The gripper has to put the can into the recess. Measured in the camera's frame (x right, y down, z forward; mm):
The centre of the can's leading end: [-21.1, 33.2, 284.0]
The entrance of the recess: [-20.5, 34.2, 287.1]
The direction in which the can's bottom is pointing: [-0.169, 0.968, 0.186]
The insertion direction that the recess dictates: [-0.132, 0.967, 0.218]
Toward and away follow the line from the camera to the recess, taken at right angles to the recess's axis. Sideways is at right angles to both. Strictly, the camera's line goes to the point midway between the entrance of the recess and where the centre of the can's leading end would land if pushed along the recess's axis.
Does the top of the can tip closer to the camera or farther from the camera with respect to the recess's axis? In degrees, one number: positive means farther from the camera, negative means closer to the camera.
+2
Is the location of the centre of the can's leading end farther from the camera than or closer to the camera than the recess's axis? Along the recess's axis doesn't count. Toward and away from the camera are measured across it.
Closer
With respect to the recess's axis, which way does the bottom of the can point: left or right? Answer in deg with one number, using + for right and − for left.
-2
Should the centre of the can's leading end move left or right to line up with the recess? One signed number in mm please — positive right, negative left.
+0.9
